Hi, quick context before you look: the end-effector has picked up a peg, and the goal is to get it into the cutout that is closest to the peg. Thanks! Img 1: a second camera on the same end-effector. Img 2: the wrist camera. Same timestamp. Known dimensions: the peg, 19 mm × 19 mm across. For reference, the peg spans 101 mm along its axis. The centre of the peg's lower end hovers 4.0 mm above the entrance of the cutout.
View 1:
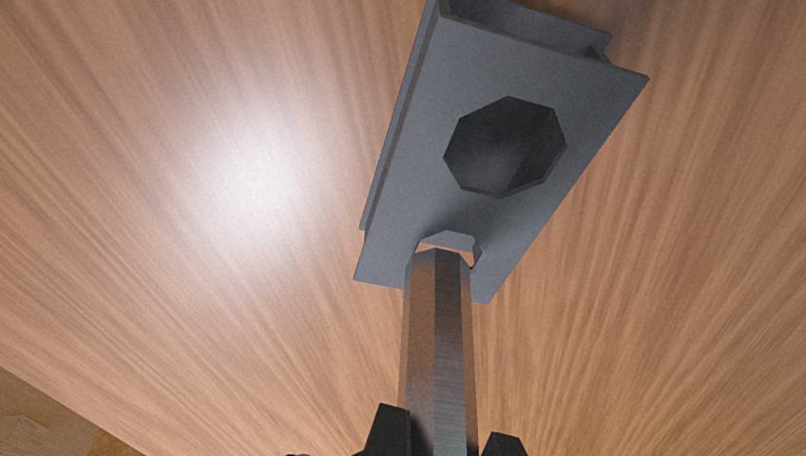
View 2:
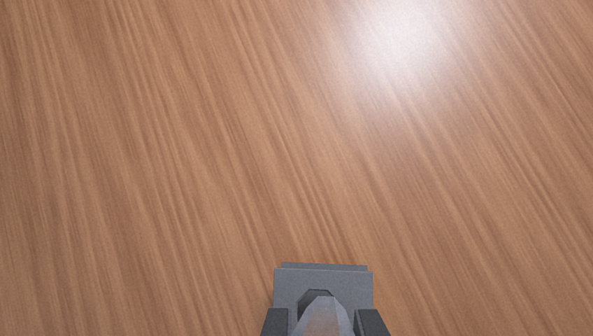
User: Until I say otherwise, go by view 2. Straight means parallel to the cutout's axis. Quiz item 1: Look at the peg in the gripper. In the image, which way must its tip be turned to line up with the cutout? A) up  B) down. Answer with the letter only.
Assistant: A
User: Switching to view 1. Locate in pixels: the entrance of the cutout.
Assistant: (447, 257)
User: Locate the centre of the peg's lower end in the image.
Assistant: (437, 263)
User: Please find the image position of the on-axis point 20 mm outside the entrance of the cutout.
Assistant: (452, 307)
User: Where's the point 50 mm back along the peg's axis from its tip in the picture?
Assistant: (436, 429)
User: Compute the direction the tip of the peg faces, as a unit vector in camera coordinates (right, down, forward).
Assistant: [0.05, -0.78, 0.62]
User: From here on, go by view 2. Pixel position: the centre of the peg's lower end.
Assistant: (325, 316)
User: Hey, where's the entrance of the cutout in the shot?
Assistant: (318, 313)
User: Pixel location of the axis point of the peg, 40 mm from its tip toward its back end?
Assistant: (324, 332)
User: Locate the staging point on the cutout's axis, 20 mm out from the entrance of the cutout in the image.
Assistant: (316, 325)
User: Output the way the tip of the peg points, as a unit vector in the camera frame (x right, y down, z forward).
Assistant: [0.10, 0.29, 0.95]
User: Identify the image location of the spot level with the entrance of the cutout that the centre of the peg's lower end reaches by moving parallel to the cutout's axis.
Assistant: (326, 314)
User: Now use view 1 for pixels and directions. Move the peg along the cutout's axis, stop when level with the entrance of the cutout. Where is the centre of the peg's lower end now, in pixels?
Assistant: (436, 254)
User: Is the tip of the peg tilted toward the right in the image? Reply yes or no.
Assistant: yes
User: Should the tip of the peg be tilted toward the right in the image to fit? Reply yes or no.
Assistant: no
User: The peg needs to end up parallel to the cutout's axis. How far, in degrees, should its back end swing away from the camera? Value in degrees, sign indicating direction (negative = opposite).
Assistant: -6
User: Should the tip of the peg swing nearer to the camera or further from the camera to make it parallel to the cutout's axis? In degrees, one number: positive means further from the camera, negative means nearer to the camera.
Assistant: 6
